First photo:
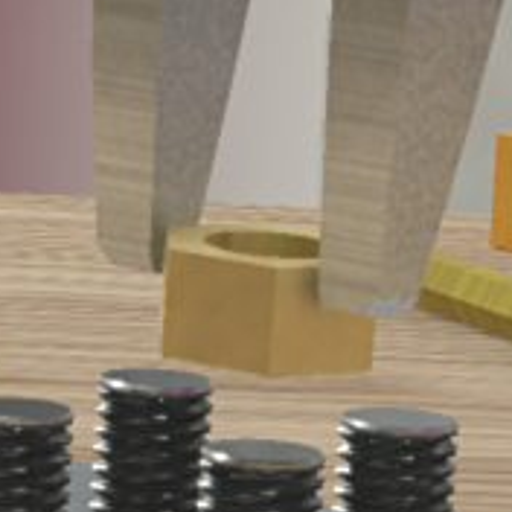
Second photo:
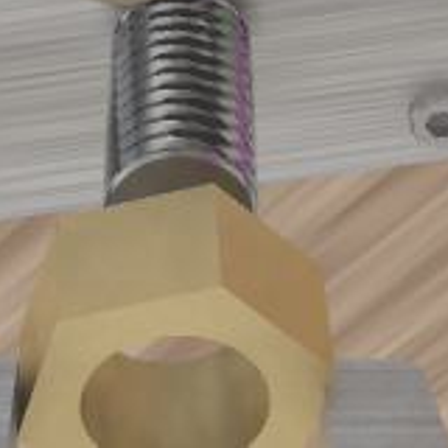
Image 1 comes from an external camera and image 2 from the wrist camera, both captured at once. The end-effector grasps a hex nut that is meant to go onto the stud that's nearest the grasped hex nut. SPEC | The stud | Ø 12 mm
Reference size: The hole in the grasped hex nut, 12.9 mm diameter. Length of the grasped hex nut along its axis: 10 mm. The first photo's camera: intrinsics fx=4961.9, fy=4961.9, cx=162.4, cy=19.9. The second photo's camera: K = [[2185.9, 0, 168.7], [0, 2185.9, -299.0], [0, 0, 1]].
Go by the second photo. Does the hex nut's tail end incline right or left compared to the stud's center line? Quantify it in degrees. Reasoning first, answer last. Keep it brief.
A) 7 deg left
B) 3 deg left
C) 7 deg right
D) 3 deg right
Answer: Leading end at [169, 296]
10 mm back along its center line: [175, 403]
If it were straight, that would be at [168, 401]
The difference has a component of 6.9 px right
At about 14.85 px/mm, that's 6.9 / 14.85 = 0.5 mm
Its tail end leans asin(0.5 / 10) = 3° that way, so its leading end points left
So: D
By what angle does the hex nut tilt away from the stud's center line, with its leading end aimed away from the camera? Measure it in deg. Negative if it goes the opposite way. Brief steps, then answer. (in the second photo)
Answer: If it were straight, the hex nut would be seen about 43° from end-on
It's seen about 44° from end-on
Its tail end leans 44 - 43 = 1° away from the camera, so its leading end points towards the camera
So: -1
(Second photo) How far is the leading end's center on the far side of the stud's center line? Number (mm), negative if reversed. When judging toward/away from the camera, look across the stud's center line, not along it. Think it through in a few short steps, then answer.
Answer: The second photo: leading end at [169, 296], stud at [180, 213]
The first photo: leading end at [263, 353], stud at [263, 449]
Let g be the gap along the axis, d the offset away from the second photo's camera, and s the offset to the right in the second photo
s ≈ -0.8 mm
In the second photo it looks 5.8 mm out along the axis: 0.66 g + 0.75 d = 5.8
In the first photo it looks 8.8 mm out along the axis: 0.98 g - 0.14 d - 0.12 s = 8.8
Solving: g = 8.9 mm, d = -0.1 mm
So: -0.1
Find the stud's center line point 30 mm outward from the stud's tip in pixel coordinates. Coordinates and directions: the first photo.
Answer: [282, 126]
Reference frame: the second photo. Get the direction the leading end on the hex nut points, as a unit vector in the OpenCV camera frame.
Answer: [-0.04, -0.48, 0.87]
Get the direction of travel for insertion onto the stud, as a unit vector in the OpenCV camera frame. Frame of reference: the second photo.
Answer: [0.01, -0.47, 0.88]
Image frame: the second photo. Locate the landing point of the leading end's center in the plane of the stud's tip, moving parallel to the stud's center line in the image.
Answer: [170, 212]
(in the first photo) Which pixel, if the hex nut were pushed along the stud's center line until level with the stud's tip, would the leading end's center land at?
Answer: [258, 448]
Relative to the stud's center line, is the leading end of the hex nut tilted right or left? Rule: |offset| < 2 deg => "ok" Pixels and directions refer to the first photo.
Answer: ok
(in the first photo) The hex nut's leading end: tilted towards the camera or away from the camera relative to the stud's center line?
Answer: away
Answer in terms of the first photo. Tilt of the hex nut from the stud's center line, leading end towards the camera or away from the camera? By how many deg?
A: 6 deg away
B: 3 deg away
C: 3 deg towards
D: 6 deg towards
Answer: B
